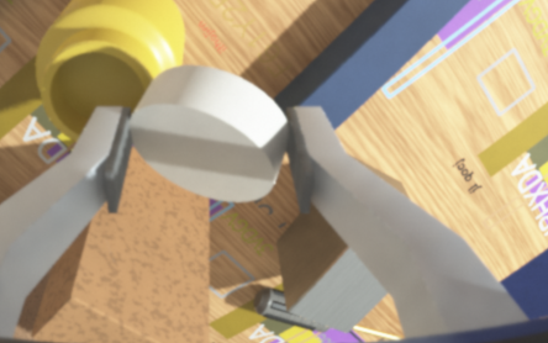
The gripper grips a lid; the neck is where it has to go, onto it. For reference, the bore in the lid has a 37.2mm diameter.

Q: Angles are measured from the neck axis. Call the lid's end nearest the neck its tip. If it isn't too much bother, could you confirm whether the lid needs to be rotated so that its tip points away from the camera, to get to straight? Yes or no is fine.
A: Yes
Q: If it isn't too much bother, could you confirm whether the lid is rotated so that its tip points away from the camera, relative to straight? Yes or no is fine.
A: No
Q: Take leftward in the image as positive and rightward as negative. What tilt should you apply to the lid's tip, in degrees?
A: 15.9°
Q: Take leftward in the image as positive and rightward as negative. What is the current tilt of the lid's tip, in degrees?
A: -15.9°
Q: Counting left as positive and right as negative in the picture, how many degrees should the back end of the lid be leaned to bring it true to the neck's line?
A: -15.9°
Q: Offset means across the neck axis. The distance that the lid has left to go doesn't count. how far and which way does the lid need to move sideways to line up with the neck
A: 35.5 mm left
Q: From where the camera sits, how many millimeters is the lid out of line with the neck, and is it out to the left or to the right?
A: 35.5 mm, to the right
